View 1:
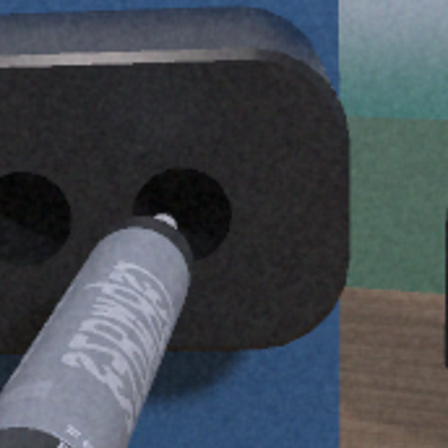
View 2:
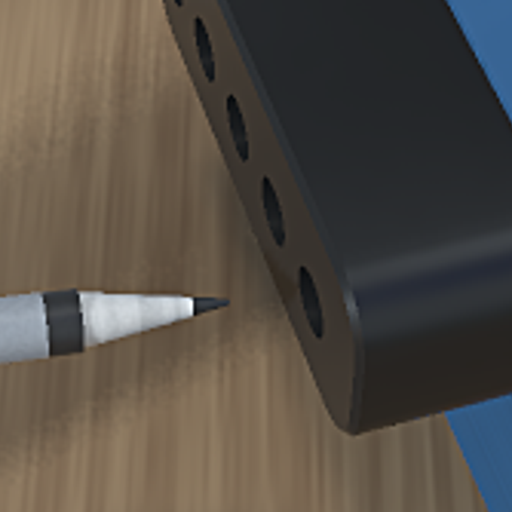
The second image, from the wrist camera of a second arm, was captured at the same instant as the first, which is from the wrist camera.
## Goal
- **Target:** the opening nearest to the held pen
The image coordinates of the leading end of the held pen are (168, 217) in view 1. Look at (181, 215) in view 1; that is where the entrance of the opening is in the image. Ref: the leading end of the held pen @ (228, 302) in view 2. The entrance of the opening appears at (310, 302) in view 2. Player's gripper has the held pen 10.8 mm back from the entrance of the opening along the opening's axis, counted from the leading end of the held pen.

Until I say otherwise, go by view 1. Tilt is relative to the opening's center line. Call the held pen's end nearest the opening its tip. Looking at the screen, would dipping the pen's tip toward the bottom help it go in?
No

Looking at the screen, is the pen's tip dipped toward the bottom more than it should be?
Yes

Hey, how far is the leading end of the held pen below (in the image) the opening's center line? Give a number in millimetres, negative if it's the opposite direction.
-2.6

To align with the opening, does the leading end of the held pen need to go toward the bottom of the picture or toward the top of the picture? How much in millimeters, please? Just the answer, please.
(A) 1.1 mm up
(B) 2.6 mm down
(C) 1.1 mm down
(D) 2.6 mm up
B

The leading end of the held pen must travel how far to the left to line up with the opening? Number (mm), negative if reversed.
-1.4

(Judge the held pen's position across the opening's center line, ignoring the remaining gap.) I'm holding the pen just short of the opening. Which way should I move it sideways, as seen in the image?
Right.
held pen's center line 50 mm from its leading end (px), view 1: (87, 374)
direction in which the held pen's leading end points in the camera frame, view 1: [0.20, -0.20, 0.96]
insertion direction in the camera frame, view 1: [0.09, -0.25, 0.97]
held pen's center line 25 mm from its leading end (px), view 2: (33, 326)
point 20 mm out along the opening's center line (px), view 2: (162, 339)
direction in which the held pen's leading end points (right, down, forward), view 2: [0.98, -0.11, 0.17]
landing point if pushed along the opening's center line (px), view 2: (308, 282)
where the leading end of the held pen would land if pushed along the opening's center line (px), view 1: (168, 189)
